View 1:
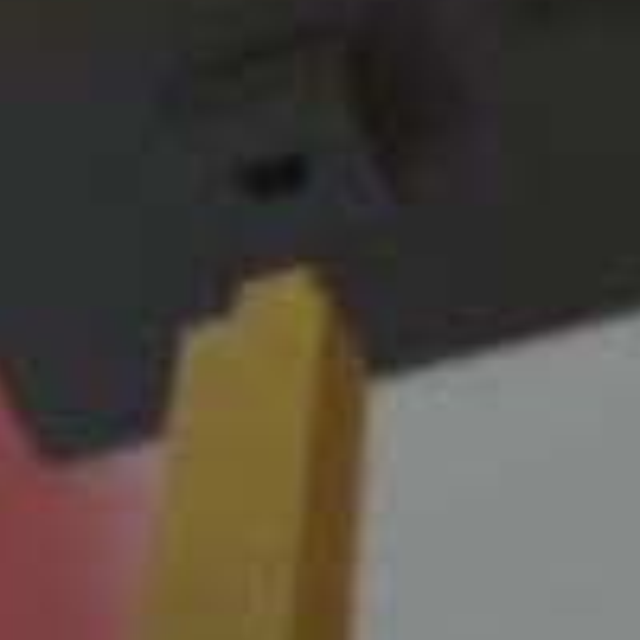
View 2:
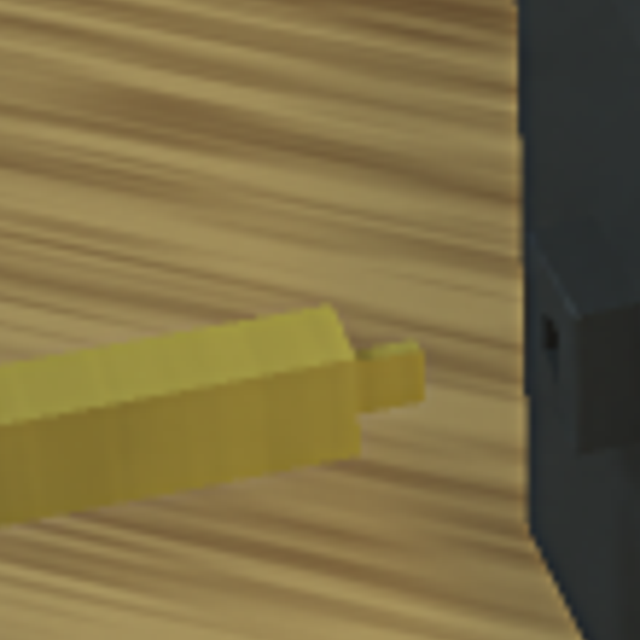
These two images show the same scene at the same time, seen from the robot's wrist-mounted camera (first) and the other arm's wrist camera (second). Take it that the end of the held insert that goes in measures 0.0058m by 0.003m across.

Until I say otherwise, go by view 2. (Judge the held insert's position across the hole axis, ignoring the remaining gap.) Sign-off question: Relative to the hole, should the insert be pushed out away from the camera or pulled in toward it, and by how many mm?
In toward the camera, 1.7 mm
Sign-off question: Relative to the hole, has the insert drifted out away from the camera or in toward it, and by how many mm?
Out away from the camera, 1.7 mm
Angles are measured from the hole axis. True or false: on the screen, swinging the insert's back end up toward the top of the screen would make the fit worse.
True
